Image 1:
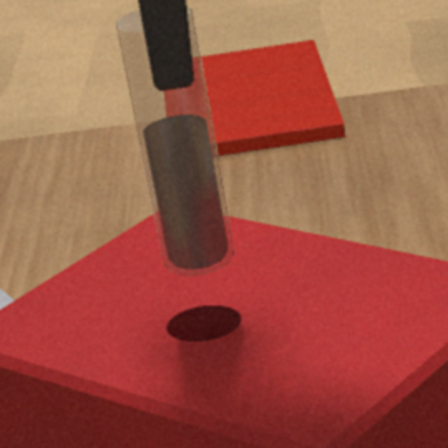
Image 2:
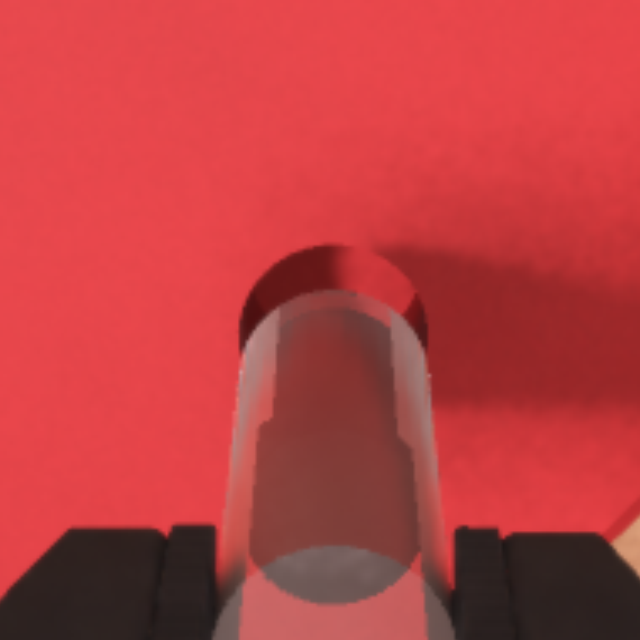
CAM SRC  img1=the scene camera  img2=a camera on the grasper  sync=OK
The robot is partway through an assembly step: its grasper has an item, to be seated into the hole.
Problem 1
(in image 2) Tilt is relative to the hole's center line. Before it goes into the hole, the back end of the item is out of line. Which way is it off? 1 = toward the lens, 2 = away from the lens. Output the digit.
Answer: 2

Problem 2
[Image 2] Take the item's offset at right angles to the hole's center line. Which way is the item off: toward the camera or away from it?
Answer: Toward the camera, 1 mm.

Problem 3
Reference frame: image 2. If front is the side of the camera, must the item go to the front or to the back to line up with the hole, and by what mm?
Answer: To the back, 1 mm.

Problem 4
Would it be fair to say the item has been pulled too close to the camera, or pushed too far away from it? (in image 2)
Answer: pulled
